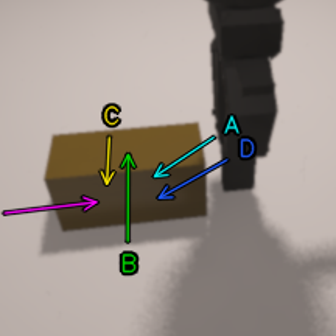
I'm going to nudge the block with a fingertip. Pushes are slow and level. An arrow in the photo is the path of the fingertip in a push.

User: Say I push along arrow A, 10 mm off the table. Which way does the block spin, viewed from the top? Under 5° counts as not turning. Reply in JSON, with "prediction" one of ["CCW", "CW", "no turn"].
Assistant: {"prediction": "CW"}
